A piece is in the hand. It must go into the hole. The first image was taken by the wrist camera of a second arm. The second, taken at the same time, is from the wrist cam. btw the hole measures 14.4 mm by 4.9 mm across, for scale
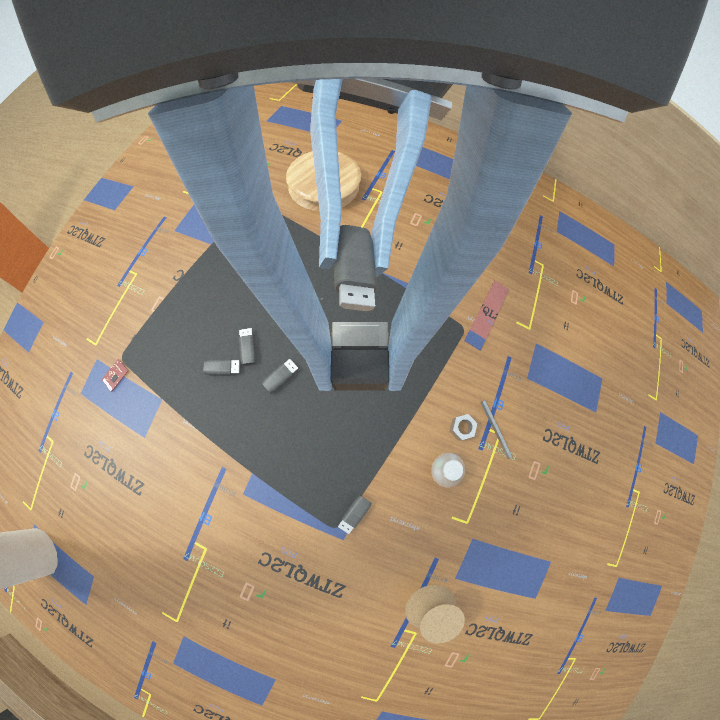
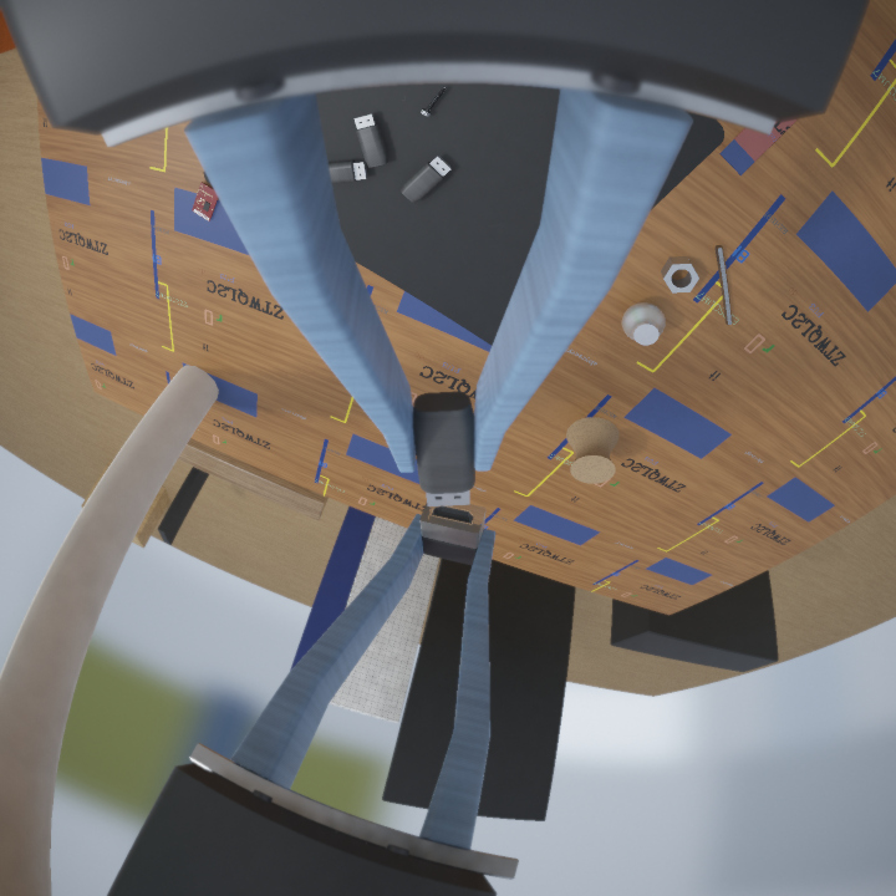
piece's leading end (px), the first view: (356, 307)
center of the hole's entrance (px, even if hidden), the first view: (360, 328)
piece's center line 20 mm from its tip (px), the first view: (354, 267)
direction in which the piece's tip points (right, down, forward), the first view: [0.05, 0.92, -0.40]
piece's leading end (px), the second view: (448, 501)
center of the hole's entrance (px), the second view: (453, 514)
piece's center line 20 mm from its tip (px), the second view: (445, 457)
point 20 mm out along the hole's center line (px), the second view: (453, 476)
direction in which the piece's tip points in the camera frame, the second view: [0.04, 0.75, 0.66]
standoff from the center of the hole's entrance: 9 mm
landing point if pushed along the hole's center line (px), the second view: (448, 516)
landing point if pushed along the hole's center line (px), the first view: (356, 326)
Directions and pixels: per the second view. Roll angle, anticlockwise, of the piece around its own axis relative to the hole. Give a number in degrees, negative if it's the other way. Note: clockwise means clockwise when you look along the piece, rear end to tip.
+17.1
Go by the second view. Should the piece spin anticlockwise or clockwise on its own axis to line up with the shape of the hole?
clockwise
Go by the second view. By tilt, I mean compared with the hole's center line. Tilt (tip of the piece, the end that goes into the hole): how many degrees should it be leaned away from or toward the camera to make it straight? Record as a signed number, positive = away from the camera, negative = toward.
3.8°
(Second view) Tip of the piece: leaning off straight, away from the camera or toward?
Toward
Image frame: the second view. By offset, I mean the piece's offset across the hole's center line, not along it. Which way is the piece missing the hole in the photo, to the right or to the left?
It's missing it to the left.
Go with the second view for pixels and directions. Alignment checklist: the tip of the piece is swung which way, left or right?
right
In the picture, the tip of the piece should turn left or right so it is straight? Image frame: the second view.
left
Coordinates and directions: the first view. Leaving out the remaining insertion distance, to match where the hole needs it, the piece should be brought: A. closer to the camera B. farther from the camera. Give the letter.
B
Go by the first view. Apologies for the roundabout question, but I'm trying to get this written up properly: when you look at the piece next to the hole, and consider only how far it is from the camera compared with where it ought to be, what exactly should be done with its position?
Move it farther from the camera
